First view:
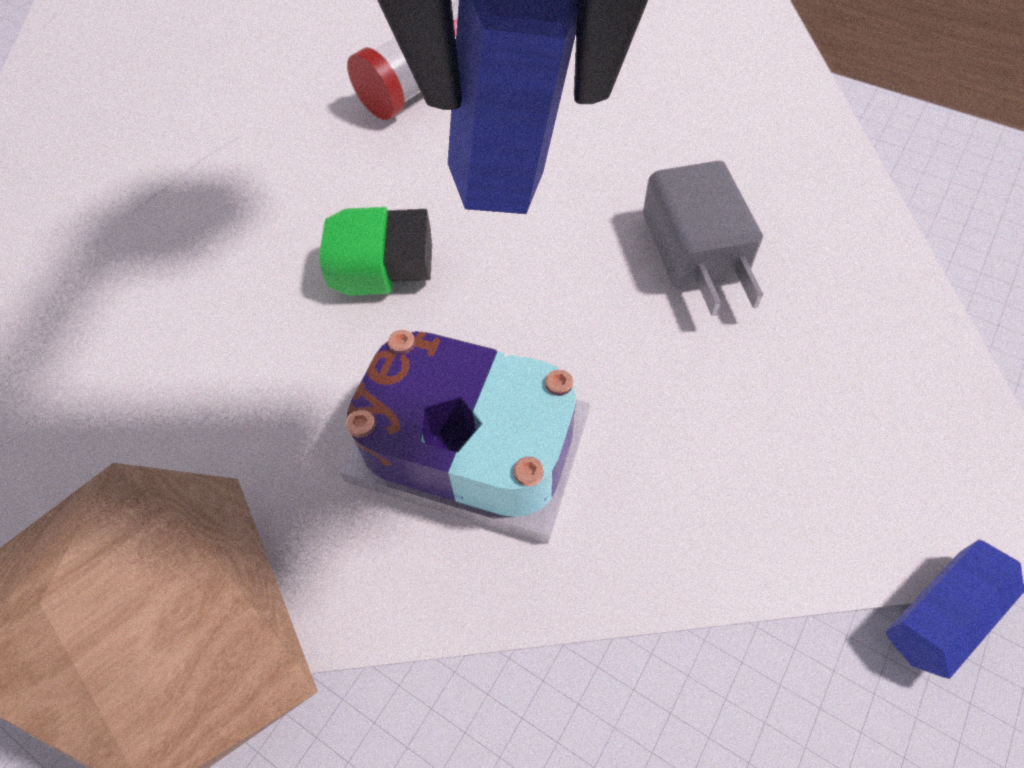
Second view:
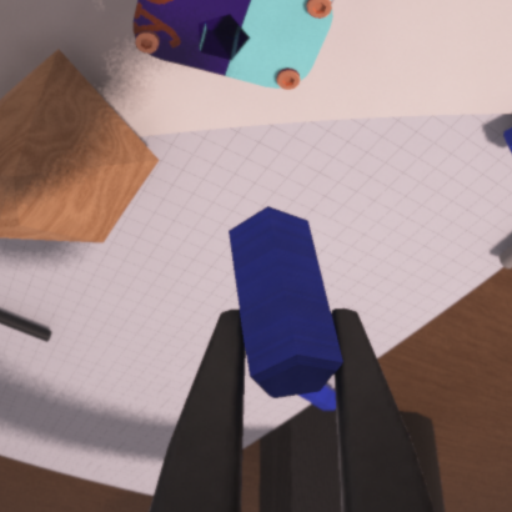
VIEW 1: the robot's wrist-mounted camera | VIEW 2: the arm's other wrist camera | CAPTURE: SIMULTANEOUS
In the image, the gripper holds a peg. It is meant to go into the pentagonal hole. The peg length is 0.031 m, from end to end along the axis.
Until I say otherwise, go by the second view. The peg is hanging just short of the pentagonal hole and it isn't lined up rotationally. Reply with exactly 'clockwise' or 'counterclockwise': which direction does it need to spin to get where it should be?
clockwise
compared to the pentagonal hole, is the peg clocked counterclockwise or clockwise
counterclockwise
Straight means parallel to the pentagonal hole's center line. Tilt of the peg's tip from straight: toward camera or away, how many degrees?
Toward, 3°
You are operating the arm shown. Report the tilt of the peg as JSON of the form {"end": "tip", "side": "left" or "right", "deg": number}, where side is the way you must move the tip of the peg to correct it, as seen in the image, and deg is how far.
{"end": "tip", "side": "right", "deg": 10}
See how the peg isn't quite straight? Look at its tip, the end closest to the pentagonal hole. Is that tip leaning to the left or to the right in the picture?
Left
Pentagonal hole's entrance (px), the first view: (449, 423)
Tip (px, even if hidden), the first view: (495, 184)
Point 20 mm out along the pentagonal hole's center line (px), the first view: (439, 379)
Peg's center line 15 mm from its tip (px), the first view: (507, 105)
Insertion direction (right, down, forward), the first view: [0.03, 0.53, 0.84]
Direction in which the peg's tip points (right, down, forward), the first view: [-0.13, 0.46, 0.88]
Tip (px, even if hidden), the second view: (268, 229)
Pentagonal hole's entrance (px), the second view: (221, 38)
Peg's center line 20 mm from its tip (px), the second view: (285, 321)
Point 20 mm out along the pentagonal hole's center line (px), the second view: (214, 74)
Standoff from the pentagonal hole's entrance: 75.0 mm
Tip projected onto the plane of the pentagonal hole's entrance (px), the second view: (275, 38)
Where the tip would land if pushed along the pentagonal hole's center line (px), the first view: (511, 423)
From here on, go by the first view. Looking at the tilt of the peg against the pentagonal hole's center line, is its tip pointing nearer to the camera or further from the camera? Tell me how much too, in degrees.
Further, 6°
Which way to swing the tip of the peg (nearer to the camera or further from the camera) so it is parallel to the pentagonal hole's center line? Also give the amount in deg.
Nearer, 6°
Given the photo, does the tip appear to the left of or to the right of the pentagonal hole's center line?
Right
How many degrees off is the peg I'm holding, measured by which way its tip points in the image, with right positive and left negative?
-9°
